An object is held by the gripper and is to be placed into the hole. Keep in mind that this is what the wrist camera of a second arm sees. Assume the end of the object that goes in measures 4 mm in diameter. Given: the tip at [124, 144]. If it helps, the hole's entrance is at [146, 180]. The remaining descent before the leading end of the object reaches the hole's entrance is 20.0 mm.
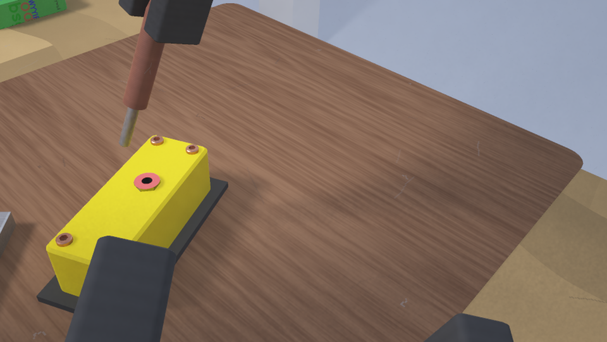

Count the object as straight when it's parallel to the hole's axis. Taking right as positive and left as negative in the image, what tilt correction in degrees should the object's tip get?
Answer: 21°

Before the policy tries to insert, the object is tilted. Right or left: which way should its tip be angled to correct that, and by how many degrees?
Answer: Right, 21 degrees
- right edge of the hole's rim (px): [152, 179]
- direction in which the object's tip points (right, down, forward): [-0.38, 0.78, 0.50]
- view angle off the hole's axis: 51°
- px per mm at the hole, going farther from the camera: 1.6
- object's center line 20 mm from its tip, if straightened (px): [114, 98]
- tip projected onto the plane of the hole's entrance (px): [132, 185]
